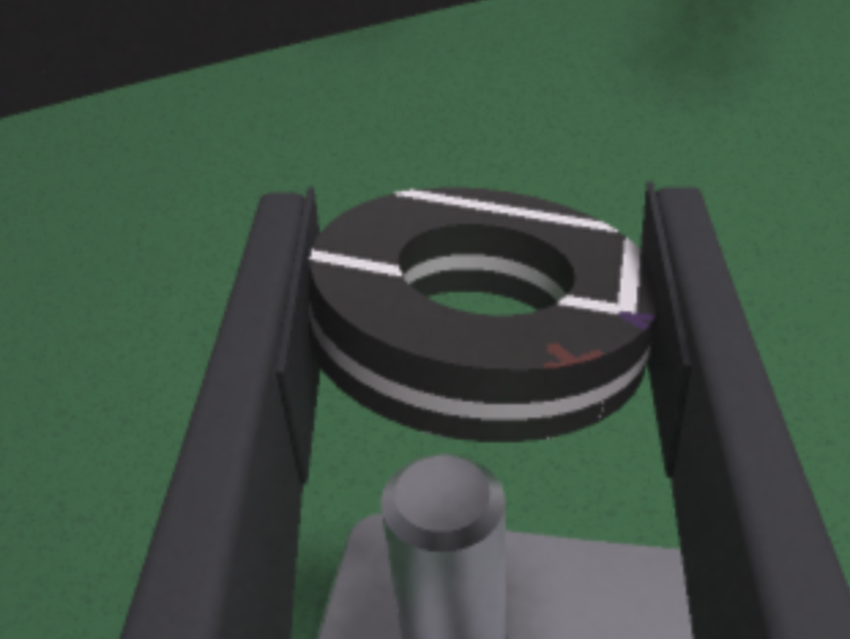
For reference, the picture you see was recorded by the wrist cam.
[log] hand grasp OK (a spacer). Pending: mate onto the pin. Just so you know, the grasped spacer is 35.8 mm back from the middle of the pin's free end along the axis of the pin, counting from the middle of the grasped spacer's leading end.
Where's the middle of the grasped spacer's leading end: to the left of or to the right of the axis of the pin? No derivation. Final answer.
right

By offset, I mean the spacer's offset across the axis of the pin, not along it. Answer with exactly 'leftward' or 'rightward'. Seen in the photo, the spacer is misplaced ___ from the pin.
rightward

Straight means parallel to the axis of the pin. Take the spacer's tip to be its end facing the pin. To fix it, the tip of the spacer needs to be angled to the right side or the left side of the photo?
It needs to be angled to the right side.

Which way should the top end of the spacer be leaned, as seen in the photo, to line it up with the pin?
Left

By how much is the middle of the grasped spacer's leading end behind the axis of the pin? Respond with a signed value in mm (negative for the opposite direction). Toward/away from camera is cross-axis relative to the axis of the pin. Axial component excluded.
-5.5

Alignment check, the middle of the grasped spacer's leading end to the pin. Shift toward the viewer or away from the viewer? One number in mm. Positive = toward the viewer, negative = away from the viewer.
-5.5

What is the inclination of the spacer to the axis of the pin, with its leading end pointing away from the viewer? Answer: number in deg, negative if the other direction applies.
-11
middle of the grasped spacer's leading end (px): (478, 337)
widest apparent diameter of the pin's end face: 95 px
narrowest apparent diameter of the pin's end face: 75 px
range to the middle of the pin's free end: 15.5 cm
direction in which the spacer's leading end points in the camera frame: [-0.13, 0.92, 0.37]
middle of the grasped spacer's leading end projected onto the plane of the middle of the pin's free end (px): (483, 523)
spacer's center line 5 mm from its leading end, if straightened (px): (477, 304)
